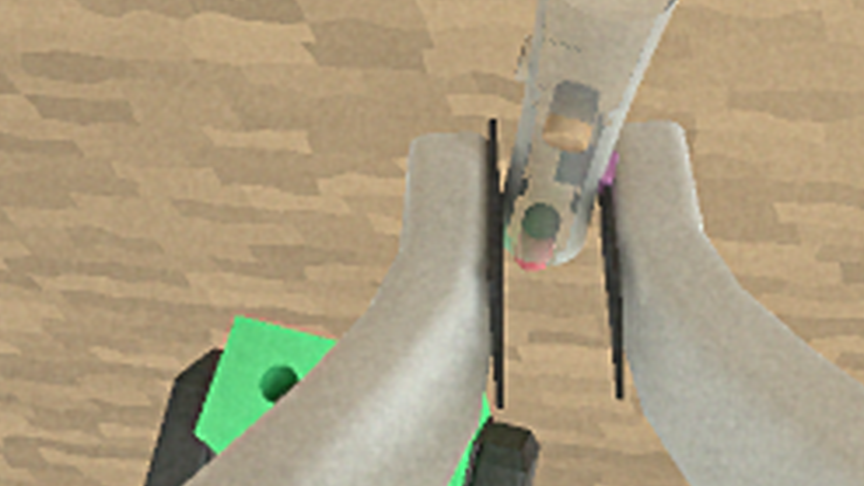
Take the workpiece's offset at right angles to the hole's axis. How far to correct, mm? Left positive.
26 mm
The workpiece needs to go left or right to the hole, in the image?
Left
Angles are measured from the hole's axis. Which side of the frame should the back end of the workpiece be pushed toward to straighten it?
Left
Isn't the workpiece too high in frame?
Yes
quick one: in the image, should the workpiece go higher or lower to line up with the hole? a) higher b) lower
b
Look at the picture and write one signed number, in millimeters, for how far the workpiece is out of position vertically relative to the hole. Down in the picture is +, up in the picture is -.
-10 mm
